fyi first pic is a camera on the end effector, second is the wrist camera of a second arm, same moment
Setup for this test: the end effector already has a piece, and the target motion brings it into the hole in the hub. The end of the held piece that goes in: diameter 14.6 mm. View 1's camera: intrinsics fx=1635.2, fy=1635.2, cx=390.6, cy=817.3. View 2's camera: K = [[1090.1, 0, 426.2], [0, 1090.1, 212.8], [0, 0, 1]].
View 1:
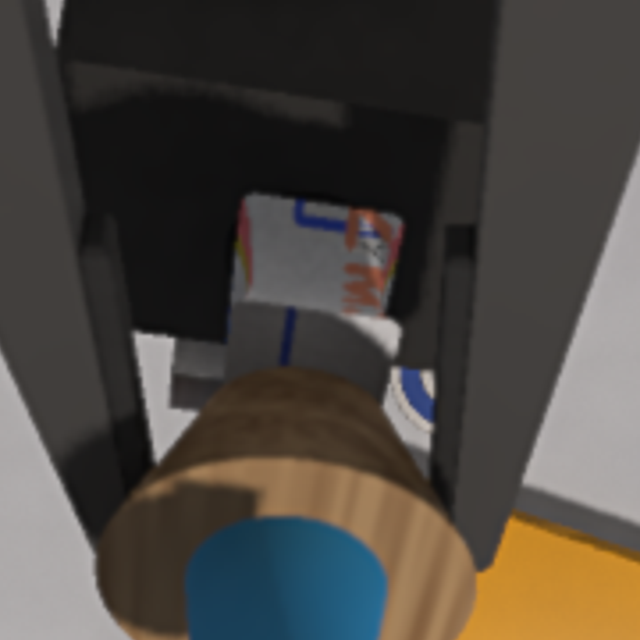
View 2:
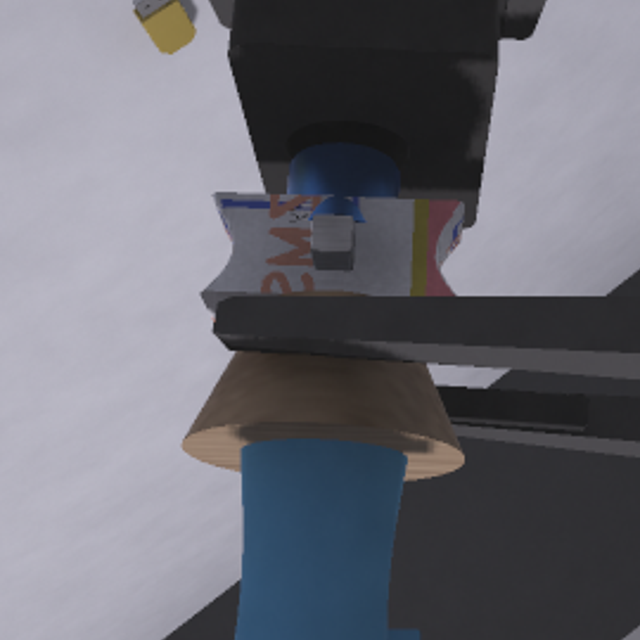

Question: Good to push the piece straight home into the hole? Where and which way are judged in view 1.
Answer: Yes. It's lined up and straight, so slide it straight in.
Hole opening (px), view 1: (307, 260)
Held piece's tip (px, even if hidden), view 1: (306, 280)
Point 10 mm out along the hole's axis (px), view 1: (303, 332)
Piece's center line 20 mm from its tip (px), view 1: (296, 432)
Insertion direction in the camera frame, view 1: [0.01, -0.87, 0.50]
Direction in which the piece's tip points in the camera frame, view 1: [0.02, -0.87, 0.50]
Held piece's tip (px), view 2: (344, 167)
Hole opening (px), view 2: (348, 150)
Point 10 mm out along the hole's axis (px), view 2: (343, 218)
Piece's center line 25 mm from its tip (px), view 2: (332, 348)
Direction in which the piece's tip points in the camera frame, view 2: [0.03, -0.91, 0.41]
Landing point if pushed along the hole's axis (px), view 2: (346, 150)
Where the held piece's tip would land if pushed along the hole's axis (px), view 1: (307, 262)
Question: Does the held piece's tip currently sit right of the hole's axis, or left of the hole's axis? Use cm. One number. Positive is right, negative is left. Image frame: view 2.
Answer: -0.03
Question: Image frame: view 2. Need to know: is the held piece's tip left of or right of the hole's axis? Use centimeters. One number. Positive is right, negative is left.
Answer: -0.03
